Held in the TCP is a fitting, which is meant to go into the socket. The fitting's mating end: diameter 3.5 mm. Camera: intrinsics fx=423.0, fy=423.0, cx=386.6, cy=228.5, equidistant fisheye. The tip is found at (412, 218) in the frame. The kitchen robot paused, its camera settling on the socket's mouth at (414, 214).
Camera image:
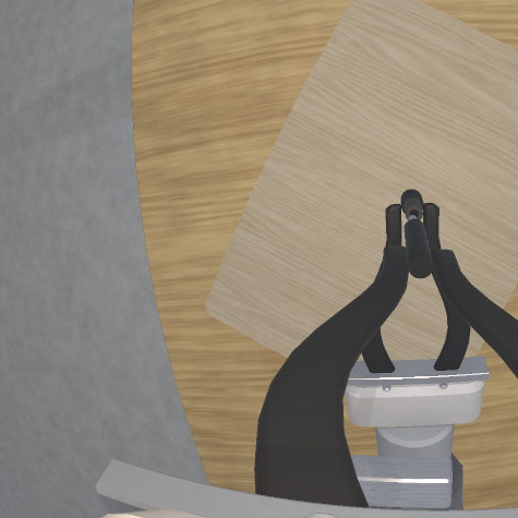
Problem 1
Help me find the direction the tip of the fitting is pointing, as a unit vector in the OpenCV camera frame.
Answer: [0.01, -0.31, 0.95]
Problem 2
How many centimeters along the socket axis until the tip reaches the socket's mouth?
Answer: 0.75 cm
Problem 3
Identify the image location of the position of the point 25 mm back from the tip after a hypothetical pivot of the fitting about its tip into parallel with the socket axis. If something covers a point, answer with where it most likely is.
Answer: (415, 237)
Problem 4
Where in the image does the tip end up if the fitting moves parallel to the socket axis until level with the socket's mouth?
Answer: (411, 214)
